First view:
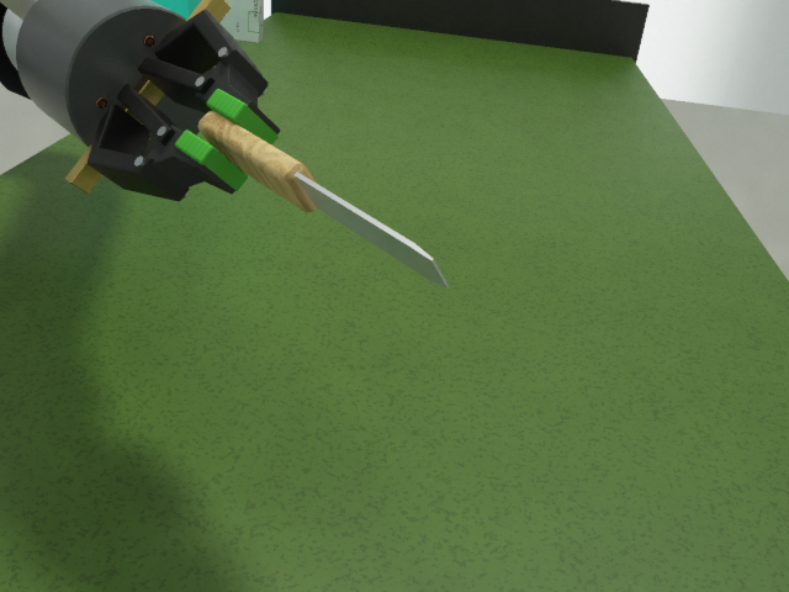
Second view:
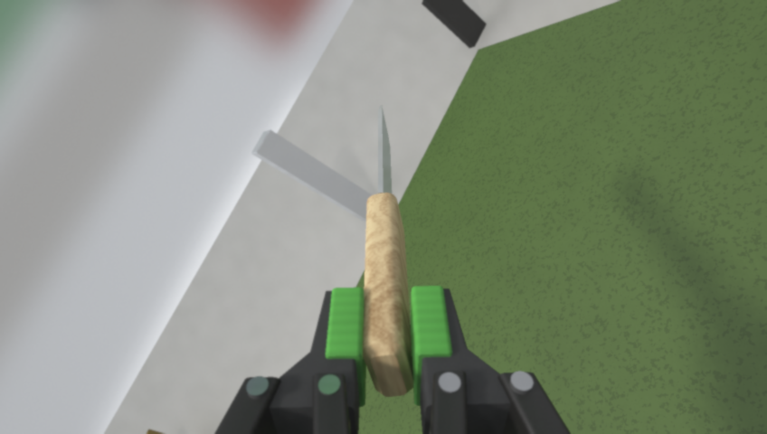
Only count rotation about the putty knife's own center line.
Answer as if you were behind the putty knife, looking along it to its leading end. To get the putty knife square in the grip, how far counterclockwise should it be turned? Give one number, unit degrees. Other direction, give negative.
-10.0
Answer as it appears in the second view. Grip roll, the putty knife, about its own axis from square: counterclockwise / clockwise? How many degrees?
10.0° counterclockwise
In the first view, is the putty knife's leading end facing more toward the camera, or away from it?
toward
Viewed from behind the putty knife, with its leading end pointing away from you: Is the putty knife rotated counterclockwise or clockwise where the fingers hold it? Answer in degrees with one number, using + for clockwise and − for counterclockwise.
-10.0
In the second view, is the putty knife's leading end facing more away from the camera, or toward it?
away
